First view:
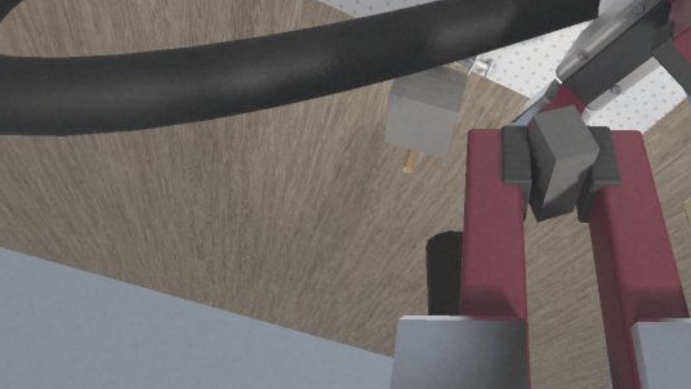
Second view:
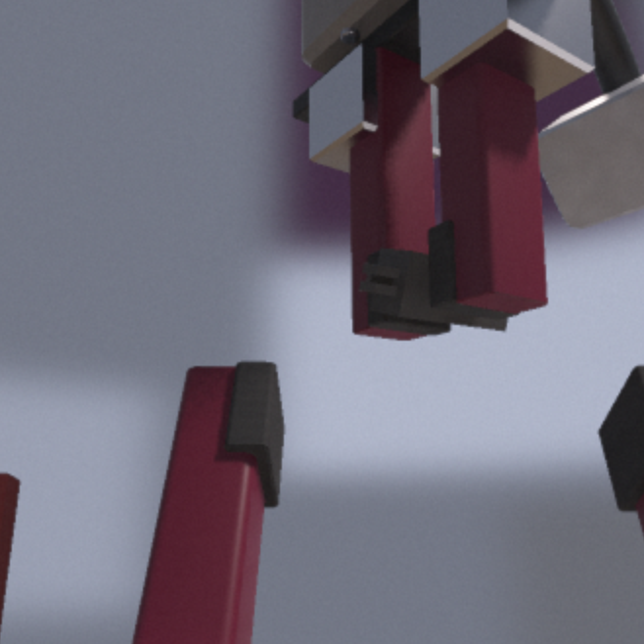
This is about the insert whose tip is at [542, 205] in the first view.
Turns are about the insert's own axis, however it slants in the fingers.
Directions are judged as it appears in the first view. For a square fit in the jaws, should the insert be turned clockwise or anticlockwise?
clockwise
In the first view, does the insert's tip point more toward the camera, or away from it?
away
